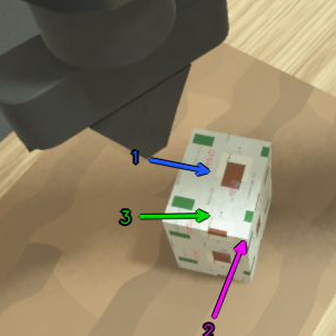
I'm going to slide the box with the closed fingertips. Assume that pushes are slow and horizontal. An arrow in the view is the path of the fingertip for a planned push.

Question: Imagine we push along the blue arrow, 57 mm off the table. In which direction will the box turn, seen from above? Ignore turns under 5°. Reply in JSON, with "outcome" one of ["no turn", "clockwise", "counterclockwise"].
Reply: {"outcome": "clockwise"}
